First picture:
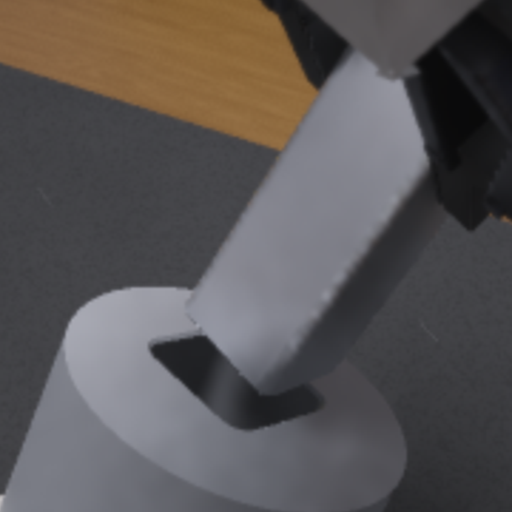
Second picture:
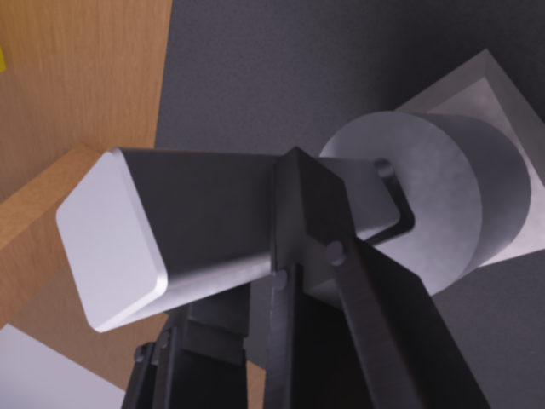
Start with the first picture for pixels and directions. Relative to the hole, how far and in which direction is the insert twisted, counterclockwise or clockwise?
It's twisted 4° counterclockwise.
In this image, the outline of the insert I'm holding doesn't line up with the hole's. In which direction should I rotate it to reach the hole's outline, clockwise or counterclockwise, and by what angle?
Clockwise, 4°.
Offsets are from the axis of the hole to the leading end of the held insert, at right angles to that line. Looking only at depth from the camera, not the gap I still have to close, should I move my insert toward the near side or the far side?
Toward the near side.
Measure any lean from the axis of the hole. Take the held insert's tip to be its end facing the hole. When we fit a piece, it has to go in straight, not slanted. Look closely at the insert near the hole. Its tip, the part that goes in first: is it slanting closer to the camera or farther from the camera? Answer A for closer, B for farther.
B
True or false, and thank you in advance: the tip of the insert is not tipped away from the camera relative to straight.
False
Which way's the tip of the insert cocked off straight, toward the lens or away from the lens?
Away
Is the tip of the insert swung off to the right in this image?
No.
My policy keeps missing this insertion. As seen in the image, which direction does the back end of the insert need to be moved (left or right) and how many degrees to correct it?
Left, 8 degrees
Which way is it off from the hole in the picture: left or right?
Right
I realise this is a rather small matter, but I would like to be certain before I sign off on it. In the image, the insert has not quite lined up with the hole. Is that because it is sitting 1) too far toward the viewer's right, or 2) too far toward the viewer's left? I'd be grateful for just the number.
1
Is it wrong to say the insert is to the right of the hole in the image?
No
